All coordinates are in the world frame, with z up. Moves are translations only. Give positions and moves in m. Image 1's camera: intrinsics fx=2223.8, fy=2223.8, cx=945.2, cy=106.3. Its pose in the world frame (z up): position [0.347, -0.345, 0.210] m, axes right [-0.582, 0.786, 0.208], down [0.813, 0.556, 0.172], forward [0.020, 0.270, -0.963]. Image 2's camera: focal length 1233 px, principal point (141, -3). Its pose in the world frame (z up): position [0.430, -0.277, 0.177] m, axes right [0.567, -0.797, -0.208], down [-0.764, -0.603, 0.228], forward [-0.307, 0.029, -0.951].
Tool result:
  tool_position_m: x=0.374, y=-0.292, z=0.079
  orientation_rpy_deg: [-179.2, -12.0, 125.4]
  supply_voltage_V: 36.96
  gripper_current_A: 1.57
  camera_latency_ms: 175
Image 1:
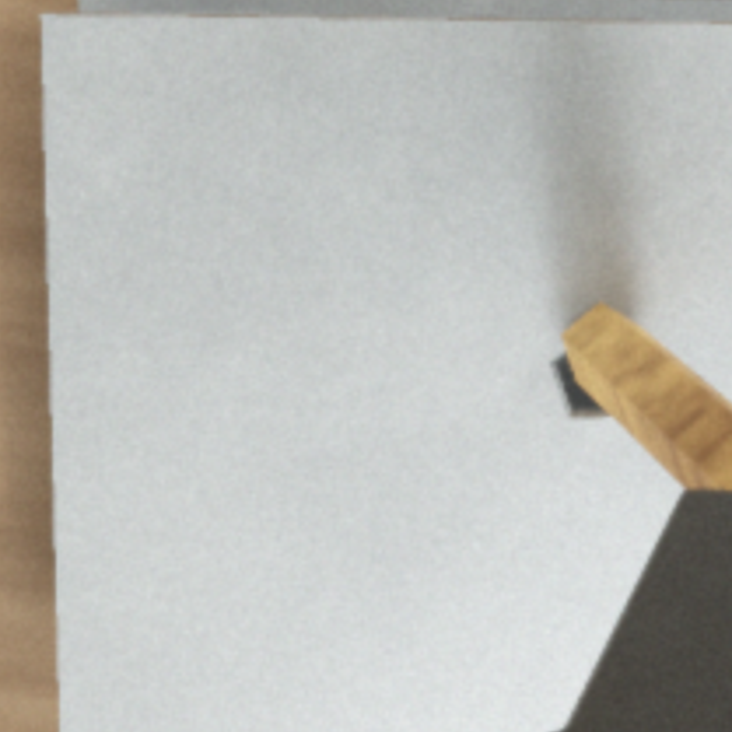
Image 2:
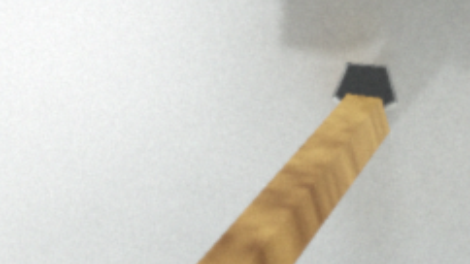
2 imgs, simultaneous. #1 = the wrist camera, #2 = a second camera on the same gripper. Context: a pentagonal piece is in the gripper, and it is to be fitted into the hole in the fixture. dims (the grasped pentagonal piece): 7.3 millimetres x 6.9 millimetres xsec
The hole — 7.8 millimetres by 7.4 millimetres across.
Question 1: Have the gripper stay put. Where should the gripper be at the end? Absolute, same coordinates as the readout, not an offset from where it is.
x=0.374, y=-0.292, z=0.079
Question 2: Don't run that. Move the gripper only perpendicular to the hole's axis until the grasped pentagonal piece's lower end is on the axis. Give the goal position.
x=0.377, y=-0.290, z=0.079
